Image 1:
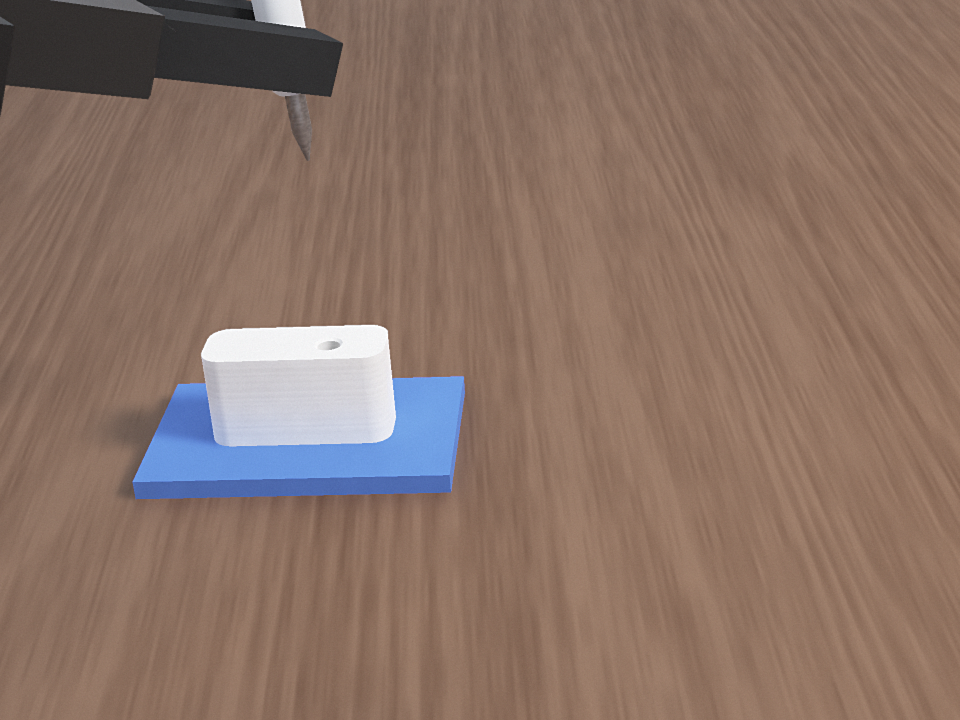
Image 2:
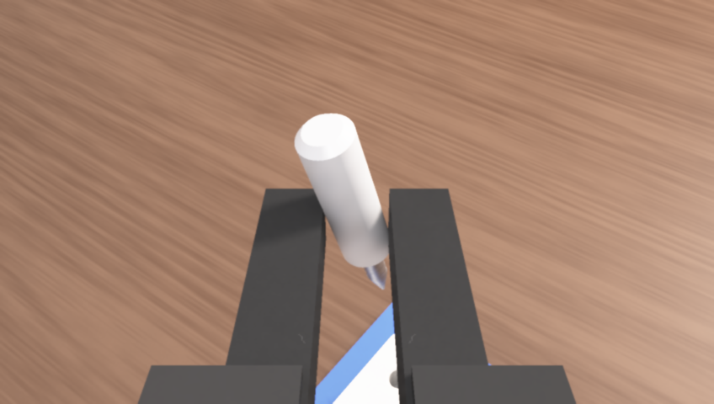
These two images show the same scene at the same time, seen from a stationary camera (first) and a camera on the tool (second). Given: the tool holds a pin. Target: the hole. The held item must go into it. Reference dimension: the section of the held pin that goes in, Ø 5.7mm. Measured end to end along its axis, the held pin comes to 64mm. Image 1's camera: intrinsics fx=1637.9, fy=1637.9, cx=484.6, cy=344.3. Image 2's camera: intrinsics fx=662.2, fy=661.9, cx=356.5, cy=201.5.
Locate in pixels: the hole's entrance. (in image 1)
(328, 343)
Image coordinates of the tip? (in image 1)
(308, 160)
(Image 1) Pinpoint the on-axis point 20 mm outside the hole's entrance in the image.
(321, 281)
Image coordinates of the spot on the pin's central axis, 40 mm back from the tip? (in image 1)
(279, 18)
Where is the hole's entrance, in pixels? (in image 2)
(398, 378)
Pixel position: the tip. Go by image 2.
(383, 288)
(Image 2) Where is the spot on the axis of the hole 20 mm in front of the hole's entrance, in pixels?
(397, 352)
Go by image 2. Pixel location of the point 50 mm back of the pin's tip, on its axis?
(338, 173)
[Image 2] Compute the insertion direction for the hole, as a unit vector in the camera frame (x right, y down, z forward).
[0.07, 0.62, 0.78]
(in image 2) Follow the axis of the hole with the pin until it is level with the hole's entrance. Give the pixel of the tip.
(389, 372)
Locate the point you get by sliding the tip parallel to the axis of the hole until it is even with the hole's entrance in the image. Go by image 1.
(328, 338)
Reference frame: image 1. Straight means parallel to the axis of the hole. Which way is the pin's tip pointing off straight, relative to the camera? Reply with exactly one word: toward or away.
toward
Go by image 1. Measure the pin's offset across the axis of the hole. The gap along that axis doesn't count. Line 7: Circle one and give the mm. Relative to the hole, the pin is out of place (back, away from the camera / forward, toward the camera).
Back, away from the camera, 3.6 mm
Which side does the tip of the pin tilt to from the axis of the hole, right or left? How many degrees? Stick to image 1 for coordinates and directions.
Right, 5°
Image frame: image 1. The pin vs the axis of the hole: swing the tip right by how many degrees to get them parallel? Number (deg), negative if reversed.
-5
